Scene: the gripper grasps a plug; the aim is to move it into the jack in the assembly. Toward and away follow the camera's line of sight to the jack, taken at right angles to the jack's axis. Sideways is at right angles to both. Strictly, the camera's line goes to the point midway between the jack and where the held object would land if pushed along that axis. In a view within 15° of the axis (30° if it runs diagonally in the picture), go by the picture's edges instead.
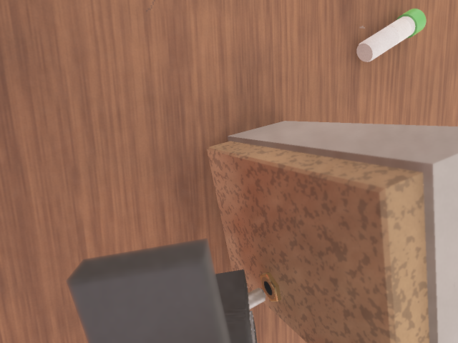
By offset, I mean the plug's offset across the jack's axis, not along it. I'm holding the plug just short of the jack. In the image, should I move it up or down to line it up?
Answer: up
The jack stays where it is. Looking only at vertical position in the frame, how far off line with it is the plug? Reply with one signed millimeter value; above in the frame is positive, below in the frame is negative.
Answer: -1 mm
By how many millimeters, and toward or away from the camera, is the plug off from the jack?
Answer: 2 mm toward the camera.
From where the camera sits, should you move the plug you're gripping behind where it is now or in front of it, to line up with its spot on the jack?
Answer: Behind
